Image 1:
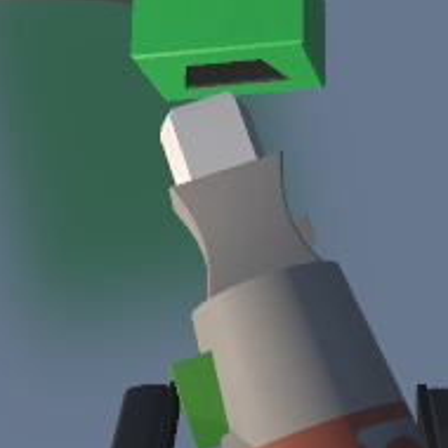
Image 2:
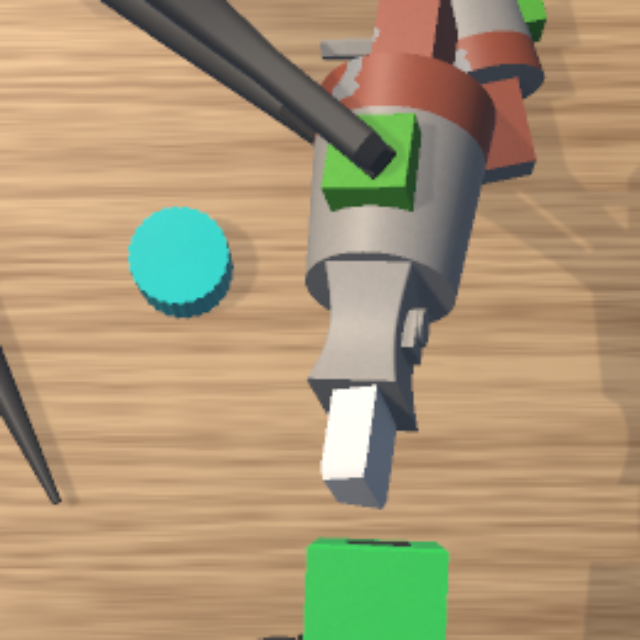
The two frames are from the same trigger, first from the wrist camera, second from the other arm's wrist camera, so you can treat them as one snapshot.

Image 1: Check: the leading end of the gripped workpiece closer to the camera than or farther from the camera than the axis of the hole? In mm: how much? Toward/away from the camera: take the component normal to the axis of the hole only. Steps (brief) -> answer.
Image 1: leading end at [200, 106], hole at [230, 73]
Image 2: leading end at [351, 492], hole at [377, 542]
Let g be the gap along the axis, d the offset away from image 1's camera, and s the offset to the right in image 1
s ≈ -4.2 mm
In image 1 it looks 4.7 mm out along the axis: 0.92 g + 0.4 d = 4.7
In image 2 it looks -3.5 mm across the axis (right is positive): 0.96 d + 0.27 s = -3.5
Solving: g = 6.2 mm, d = -2.5 mm
Answer: 2.5 mm closer
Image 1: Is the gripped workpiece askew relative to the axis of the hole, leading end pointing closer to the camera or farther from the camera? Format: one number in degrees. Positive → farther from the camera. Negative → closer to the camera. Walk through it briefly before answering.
If it were straight, the gripped workpiece would be seen about 68° from end-on
It's seen about 69° from end-on
Its tail end leans 69 - 68 = 1° farther from the camera, so its leading end points closer to the camera
Answer: -1
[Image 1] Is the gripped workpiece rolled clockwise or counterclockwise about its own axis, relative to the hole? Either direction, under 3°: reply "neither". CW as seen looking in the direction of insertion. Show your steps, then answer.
Across its leading end, its midline runs from [161, 119] to [238, 94]
Matched to the hole, that would run from [163, 122] to [237, 91]
So it's rolled about 13° clockwise
Answer: Clockwise
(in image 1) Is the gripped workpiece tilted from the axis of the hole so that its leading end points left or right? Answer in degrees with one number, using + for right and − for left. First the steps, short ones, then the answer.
Leading end at [200, 106]
30 mm back along its center line: [270, 303]
If it were straight, that would be at [195, 315]
The difference has a component of 74.5 px right
At about 7.45 px/mm, that's 74.5 / 7.45 = 10.0 mm
Its tail end leans asin(10.0 / 30) = 19° that way, so its leading end points left
Answer: -19
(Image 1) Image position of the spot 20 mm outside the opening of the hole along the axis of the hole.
[228, 205]
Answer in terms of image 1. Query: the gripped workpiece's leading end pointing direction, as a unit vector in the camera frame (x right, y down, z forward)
[-0.32, -0.90, 0.29]
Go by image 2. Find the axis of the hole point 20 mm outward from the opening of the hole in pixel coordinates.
[384, 385]
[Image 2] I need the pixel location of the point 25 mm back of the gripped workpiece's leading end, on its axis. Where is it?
[377, 313]
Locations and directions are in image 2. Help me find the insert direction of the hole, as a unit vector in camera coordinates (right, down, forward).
[-0.04, 1.00, -0.02]
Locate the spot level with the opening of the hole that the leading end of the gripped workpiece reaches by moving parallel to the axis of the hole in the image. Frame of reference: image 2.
[349, 542]
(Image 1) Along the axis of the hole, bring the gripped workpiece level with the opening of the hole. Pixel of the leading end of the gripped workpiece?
[201, 66]
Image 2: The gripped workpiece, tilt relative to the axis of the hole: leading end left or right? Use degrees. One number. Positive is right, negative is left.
-5
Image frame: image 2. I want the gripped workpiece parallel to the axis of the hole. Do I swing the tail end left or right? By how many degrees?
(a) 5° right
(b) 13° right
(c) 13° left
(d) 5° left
d
